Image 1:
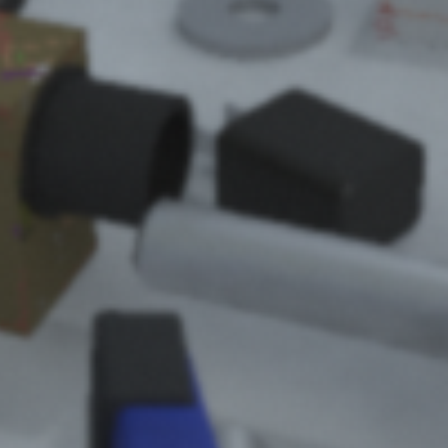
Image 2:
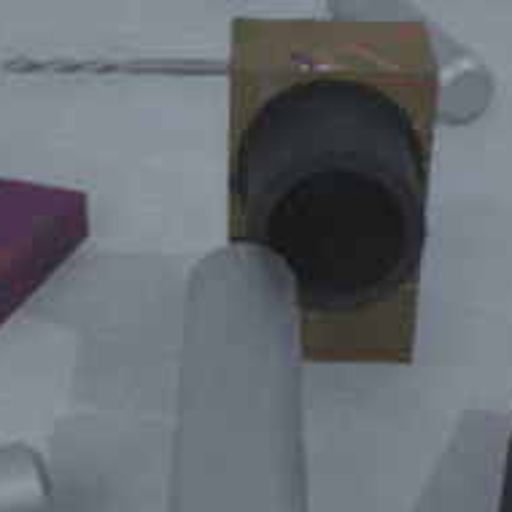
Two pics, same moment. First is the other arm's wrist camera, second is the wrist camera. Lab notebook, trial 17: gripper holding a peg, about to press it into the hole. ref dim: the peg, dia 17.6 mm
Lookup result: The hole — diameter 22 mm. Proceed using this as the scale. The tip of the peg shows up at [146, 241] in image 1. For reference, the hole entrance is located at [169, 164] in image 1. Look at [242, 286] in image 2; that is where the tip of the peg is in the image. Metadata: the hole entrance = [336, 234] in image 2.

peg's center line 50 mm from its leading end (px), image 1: [400, 299]
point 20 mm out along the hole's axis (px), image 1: [265, 184]
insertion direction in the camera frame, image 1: [-0.89, -0.19, 0.41]
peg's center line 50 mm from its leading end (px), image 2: [238, 474]
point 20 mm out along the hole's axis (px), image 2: [343, 297]
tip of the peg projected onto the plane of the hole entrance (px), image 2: [242, 283]
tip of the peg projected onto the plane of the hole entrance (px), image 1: [141, 240]
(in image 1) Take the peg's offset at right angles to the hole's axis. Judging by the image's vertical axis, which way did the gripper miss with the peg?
Down
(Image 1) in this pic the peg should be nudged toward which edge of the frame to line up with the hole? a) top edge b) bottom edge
a
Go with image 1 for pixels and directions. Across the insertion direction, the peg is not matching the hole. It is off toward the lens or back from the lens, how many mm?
Toward the lens, 6.5 mm.
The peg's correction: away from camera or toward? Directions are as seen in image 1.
Away from the camera.
